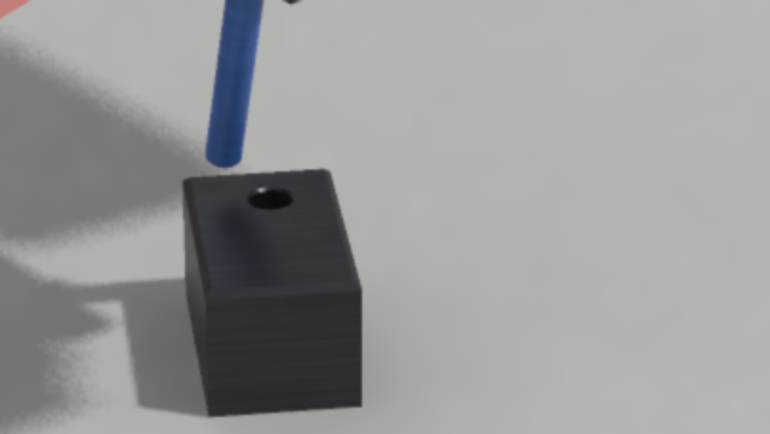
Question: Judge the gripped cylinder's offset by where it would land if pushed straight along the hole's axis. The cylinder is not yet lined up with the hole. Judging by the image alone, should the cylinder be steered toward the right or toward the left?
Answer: Toward the right
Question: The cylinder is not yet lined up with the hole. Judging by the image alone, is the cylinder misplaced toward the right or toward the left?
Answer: Toward the left
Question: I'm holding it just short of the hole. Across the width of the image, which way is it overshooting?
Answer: To the left.
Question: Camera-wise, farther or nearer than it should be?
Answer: Farther
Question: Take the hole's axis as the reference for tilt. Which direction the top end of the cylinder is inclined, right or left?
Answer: It is inclined to the right.
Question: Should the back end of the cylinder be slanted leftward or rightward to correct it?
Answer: It should be slanted leftward.
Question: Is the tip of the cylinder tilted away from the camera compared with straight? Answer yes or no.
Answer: yes
